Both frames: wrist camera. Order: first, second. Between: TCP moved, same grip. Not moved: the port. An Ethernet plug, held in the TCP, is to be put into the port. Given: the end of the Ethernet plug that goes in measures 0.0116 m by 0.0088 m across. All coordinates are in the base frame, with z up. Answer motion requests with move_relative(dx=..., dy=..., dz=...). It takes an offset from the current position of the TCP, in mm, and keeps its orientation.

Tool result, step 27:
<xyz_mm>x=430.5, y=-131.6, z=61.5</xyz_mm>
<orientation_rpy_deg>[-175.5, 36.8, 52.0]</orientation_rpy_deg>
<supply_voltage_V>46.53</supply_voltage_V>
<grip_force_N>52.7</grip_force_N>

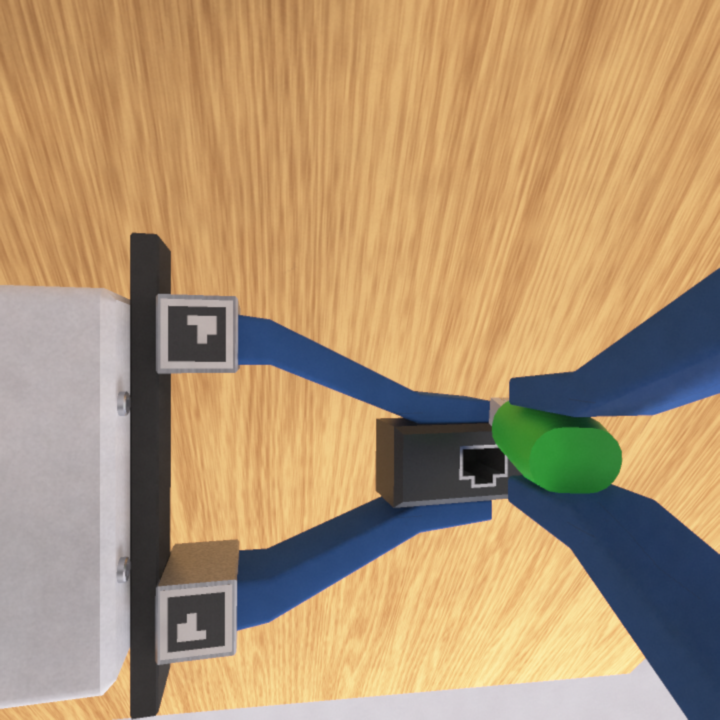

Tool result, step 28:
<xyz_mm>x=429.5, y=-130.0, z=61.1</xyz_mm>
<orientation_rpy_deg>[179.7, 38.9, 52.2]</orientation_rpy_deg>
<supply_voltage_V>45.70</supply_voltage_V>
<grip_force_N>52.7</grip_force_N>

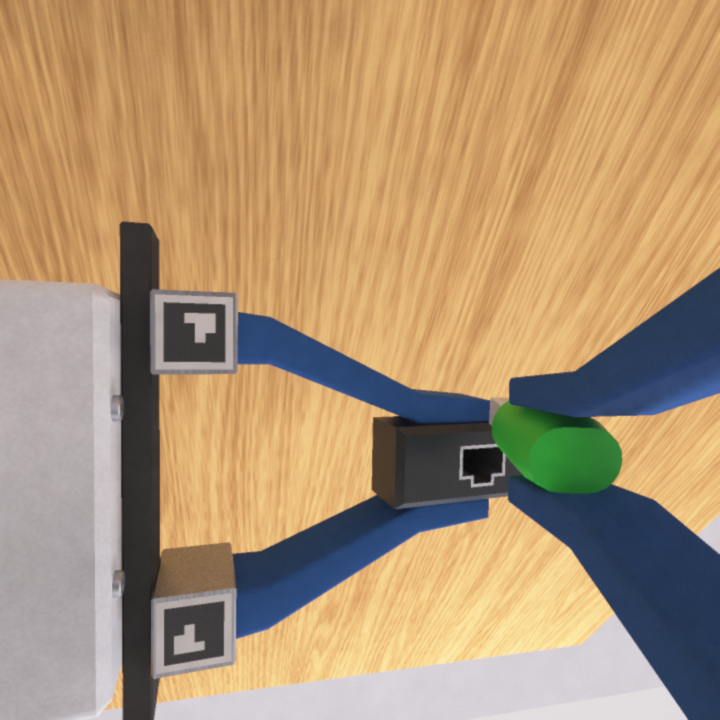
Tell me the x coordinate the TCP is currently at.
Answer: 429.5
